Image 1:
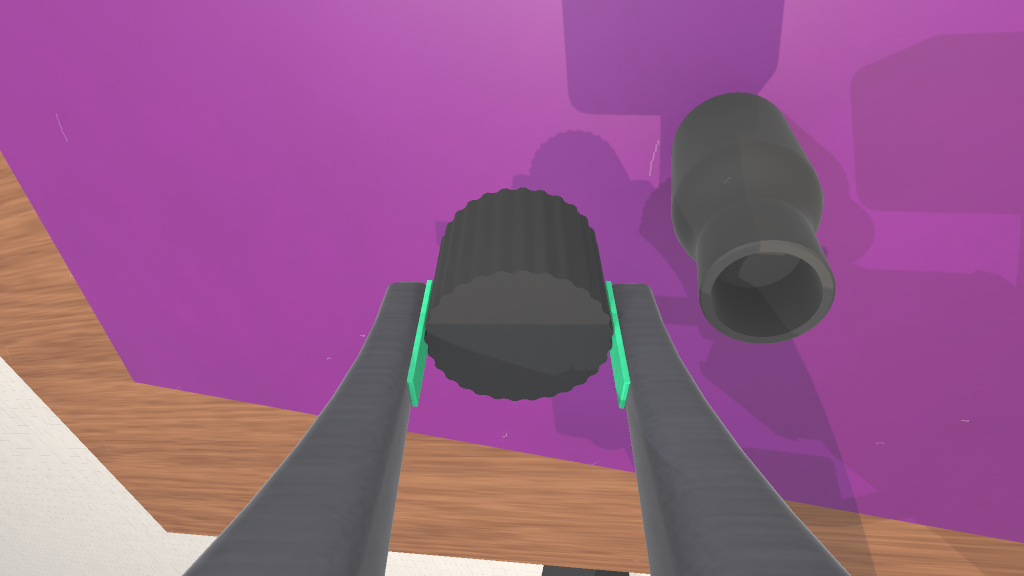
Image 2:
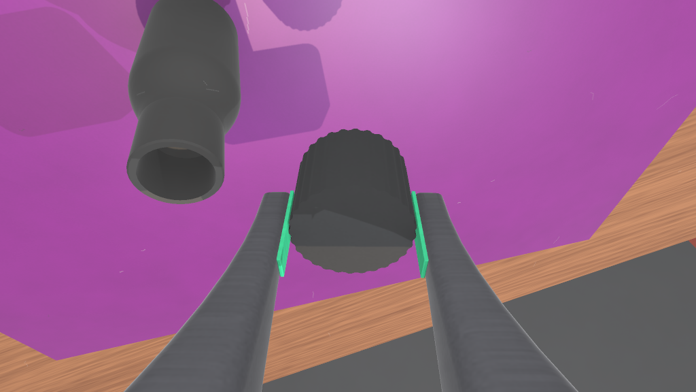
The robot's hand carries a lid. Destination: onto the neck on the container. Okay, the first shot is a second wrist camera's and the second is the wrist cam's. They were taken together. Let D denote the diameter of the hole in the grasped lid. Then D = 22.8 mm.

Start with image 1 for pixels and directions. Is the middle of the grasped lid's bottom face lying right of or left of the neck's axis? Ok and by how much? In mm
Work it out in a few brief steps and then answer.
Leading end at (519, 256), neck at (764, 296)
Gap along the axis ≈ 4.9 mm
Pushed straight on, it lands at (525, 243)
Its miss has a component of 243.6 px left
Scale that way ≈ 5.59 px/mm
Offset = 243.6 / 5.59 = 43.6 mm
Final answer: left, 43.6 mm
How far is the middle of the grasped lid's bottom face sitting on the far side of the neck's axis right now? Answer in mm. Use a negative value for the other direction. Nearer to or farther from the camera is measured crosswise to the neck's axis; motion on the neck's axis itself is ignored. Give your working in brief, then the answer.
Image 1: leading end at (519, 256), neck at (764, 296)
Image 2: leading end at (352, 175), neck at (177, 175)
Let g be the gap along the axis, d the offset away from image 1's camera, and s the offset to the right in image 1
s ≈ -43.6 mm
In image 1 it looks -15.6 mm out along the axis: 0.57 g + 0.77 d + 0.3 s = -15.6
In image 2 it looks -5.9 mm out along the axis: 0.69 g - 0.65 d + 0.32 s = -5.9
Solving: g = 5.1 mm, d = -7.0 mm
Final answer: -7.0
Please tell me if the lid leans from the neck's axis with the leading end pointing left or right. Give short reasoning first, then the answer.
Leading end at (519, 256)
20 mm back along its center line: (518, 335)
If it were straight, that would be at (488, 321)
The difference has a component of 28.4 px right
At about 6.35 px/mm, that's 28.4 / 6.35 = 4.5 mm
Its tail end leans asin(4.5 / 20) = 13° that way, so its leading end points left
Final answer: left
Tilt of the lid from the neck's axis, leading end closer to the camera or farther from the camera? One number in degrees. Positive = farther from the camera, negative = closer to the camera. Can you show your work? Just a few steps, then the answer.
Leading end at (519, 256)
20 mm back along its center line: (518, 335)
If it were straight, that would be at (488, 321)
The difference has a component of 13.9 px farther from the camera
At about 5.19 px/mm, that's 13.9 / 5.19 = 2.7 mm
Its tail end leans asin(2.7 / 20) = 8° that way, so its leading end points closer to the camera
Final answer: -8
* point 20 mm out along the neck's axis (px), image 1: (783, 371)
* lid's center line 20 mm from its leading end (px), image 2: (352, 229)
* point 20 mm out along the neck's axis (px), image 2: (169, 239)
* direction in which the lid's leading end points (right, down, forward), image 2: [0.01, -0.66, 0.75]
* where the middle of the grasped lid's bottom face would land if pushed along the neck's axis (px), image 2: (348, 162)
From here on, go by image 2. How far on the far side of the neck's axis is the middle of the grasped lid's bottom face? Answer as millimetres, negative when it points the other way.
1.0
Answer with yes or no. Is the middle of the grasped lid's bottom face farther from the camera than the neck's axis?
yes
